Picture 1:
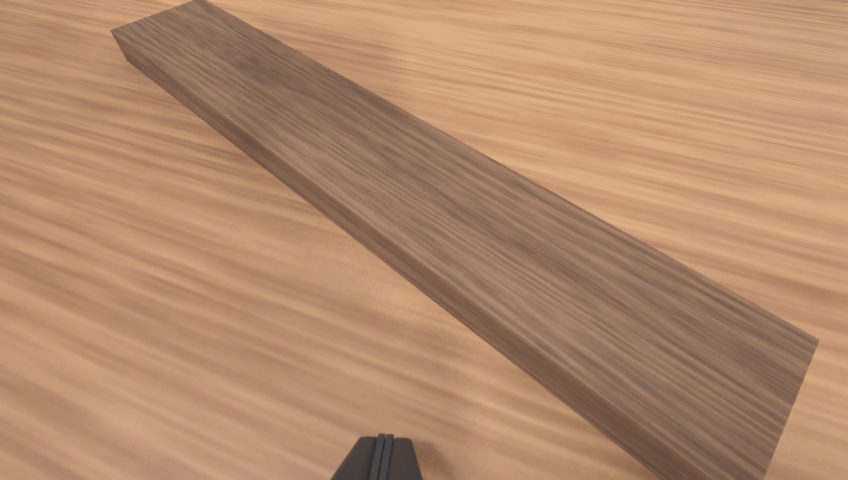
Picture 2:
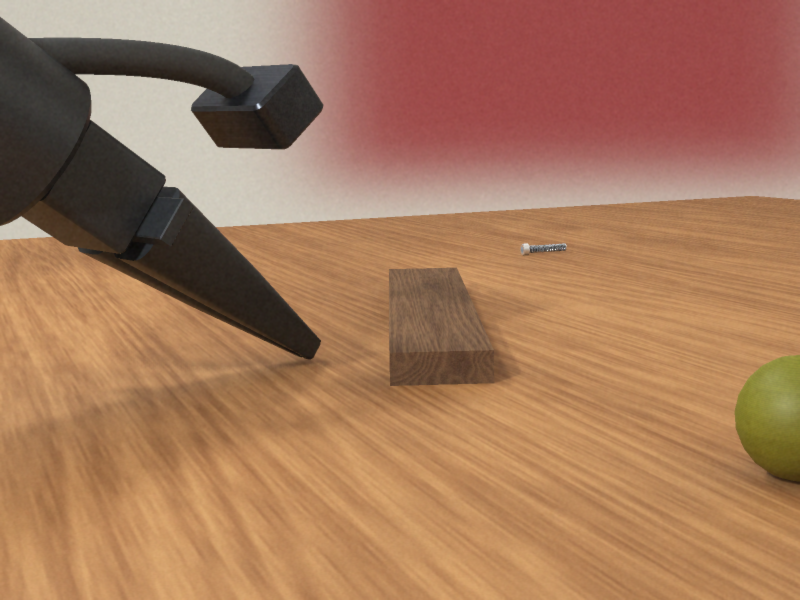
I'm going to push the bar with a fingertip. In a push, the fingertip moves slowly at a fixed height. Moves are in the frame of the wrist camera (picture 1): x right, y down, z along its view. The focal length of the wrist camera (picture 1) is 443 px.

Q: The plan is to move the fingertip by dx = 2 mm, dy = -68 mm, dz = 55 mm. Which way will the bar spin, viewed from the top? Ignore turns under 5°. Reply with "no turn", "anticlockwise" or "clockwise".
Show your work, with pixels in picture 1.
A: The push goes from (386, 452) to (405, 167).
In picture 1, it goes mostly up.
The center of mass is at (351, 151). Projected to the push's height, it's at (352, 156).
The push's line passes right of the center of mass.
Pushing up, right of the center of mass, turns it counterclockwise.
Answer: anticlockwise
